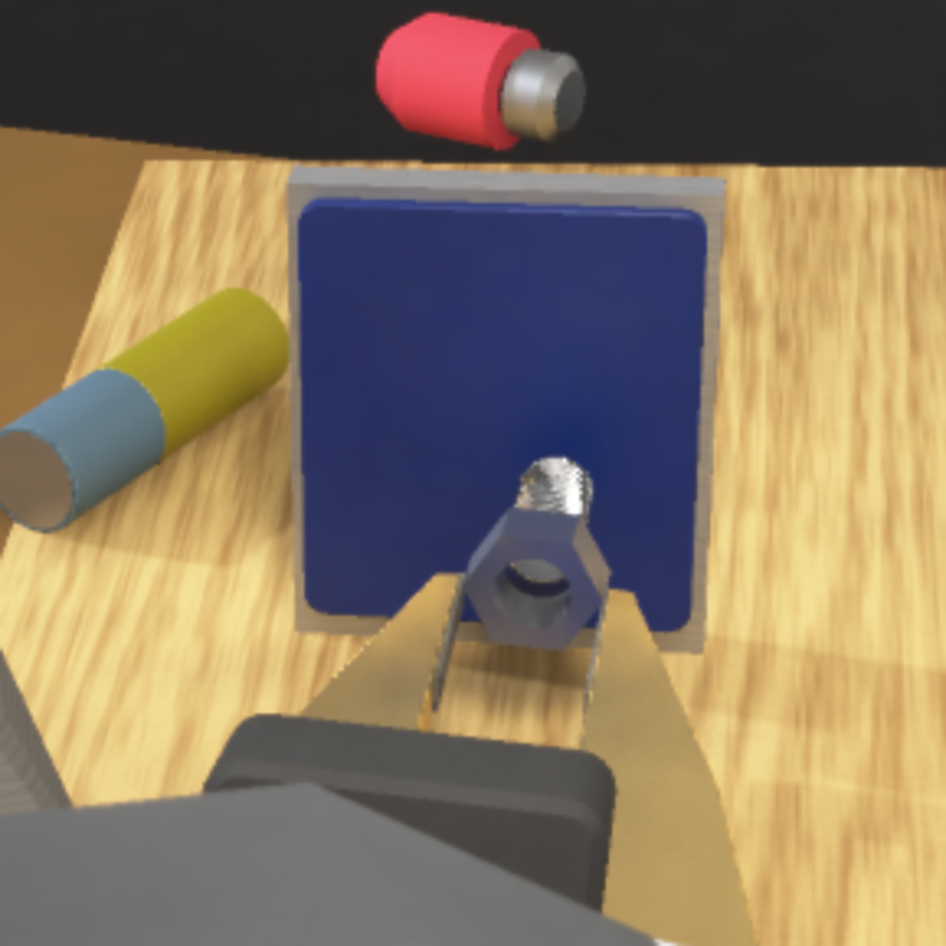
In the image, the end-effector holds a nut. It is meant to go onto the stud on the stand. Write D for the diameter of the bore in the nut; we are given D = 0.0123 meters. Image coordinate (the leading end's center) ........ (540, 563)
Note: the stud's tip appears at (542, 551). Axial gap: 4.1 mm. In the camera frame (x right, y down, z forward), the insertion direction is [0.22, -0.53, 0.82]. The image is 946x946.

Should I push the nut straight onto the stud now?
Yes. It's lined up and straight, so push it straight on.
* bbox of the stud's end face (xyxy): [507, 519, 578, 583]
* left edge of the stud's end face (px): (507, 544)
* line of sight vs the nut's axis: 29°
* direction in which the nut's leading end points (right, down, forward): [0.25, -0.53, 0.81]
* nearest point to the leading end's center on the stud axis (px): (540, 563)
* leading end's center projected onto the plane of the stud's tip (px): (543, 551)
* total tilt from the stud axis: 2°
